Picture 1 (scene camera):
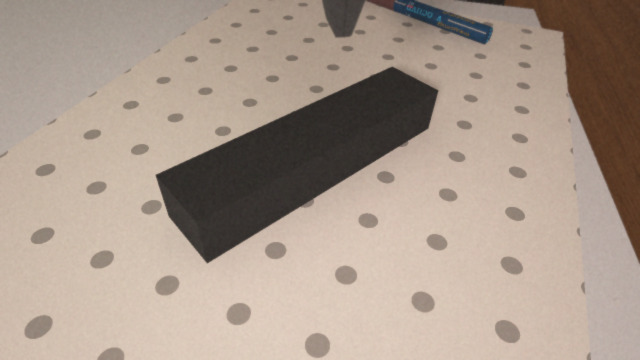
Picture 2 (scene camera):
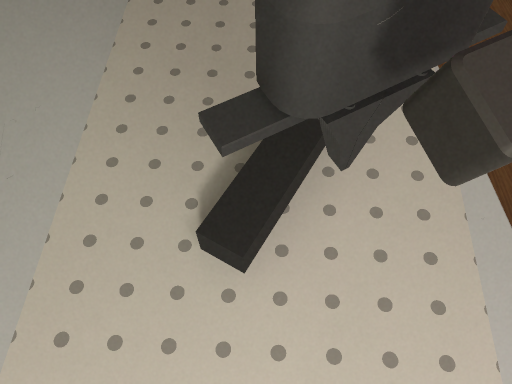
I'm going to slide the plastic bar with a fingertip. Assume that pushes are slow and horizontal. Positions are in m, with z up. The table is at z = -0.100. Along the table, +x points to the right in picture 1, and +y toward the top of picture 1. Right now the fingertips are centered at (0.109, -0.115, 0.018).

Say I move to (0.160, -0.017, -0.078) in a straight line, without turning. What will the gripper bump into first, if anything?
The plastic bar
